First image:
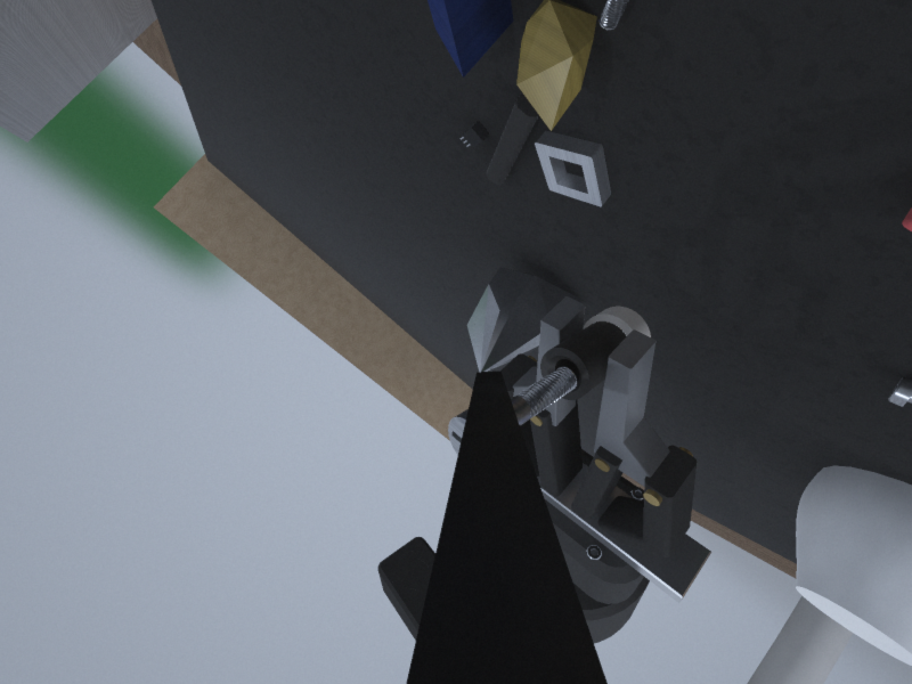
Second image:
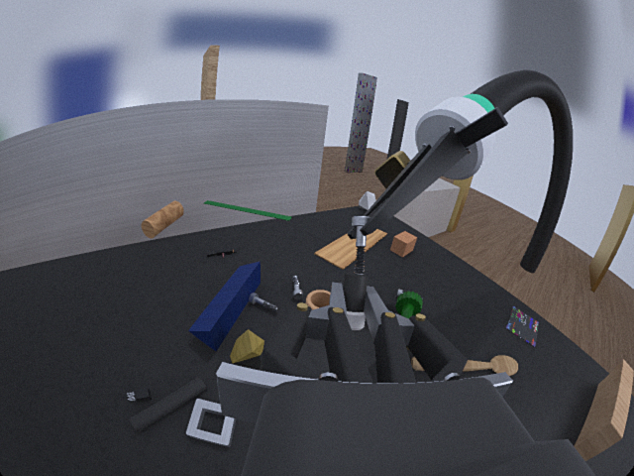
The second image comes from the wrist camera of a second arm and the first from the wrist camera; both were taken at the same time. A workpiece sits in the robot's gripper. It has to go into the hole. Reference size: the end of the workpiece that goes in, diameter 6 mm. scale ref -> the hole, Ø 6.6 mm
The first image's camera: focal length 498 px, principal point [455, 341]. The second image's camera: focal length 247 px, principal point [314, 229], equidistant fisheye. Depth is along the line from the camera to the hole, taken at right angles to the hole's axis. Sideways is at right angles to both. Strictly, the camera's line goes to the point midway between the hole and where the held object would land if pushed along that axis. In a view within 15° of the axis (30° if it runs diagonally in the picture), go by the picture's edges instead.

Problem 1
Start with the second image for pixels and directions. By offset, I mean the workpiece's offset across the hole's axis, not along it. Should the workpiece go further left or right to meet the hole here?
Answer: left

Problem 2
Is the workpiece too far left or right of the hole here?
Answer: right

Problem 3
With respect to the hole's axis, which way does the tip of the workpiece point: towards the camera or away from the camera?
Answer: away

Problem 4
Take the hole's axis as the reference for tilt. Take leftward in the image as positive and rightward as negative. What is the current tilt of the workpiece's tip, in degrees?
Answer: -3°

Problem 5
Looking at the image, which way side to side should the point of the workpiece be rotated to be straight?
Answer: Left

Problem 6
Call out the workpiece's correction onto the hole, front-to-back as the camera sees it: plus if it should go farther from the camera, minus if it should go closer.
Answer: -0.7 mm

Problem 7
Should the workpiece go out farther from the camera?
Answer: No
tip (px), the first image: [567, 377]
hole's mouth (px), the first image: [563, 374]
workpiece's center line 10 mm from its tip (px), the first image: [538, 396]
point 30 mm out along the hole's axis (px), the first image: [478, 431]
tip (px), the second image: [359, 273]
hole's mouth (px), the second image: [356, 275]
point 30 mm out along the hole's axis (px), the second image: [362, 223]
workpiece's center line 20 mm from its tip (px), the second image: [361, 238]
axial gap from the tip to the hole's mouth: 1.1 mm
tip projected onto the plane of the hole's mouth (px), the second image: [358, 276]
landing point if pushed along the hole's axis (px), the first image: [569, 375]

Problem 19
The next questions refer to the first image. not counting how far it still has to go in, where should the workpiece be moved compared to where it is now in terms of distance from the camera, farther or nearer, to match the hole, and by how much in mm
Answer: farther, 1.2 mm

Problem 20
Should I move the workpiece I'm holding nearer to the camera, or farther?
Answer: I should move it farther.

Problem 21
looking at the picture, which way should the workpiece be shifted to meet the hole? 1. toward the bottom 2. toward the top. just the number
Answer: 2

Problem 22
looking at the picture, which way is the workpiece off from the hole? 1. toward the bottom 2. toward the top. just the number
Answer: 1

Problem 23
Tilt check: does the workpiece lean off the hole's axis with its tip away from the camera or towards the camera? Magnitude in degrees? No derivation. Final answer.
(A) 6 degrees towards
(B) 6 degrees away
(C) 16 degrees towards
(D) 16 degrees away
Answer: A

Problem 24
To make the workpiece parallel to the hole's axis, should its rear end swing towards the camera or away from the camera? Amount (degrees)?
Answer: 6 degrees towards
